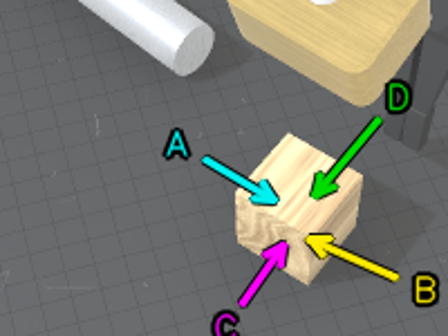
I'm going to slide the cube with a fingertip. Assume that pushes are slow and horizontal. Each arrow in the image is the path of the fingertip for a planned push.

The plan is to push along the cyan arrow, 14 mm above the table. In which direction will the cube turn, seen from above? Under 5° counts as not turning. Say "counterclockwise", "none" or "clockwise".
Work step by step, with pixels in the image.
The push goes from (205, 159) to (273, 200).
In the image, it goes mostly right.
The center of mass is at (298, 209). Projected to the push's height, it's at (297, 214).
The push's line passes through the center of mass.
Pushing right, through the center of mass, slides it with almost no turn.
Answer: none
